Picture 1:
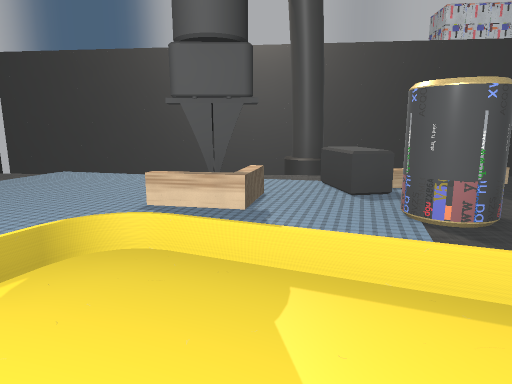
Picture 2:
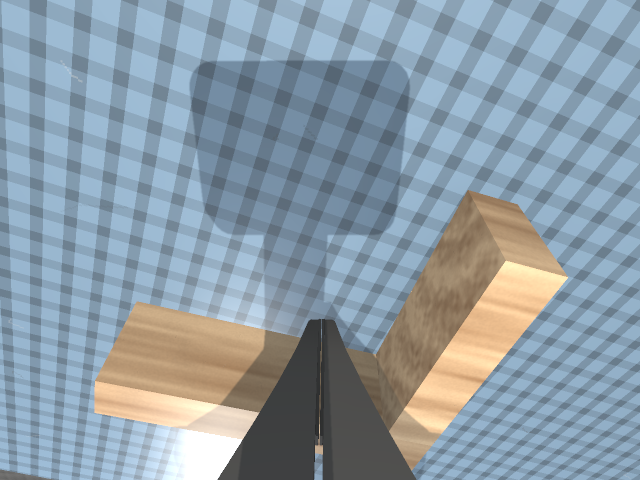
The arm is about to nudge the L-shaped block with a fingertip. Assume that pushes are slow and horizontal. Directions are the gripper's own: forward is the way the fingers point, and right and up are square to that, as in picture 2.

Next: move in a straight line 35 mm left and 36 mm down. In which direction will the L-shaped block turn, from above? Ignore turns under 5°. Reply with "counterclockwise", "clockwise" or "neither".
counterclockwise

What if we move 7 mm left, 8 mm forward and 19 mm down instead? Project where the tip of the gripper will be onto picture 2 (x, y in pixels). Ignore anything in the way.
[299, 345]
